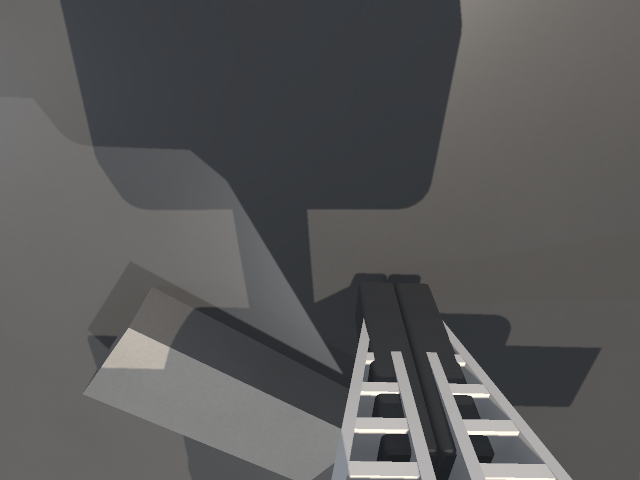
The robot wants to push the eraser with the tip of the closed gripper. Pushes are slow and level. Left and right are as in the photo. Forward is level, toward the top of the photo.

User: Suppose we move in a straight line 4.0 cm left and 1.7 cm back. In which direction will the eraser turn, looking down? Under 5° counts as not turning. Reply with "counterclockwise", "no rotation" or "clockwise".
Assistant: counterclockwise

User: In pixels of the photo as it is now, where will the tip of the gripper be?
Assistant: (212, 359)

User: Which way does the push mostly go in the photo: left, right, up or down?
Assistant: left

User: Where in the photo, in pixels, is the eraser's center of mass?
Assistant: (235, 394)

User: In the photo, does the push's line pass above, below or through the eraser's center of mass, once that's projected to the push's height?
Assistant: Above it
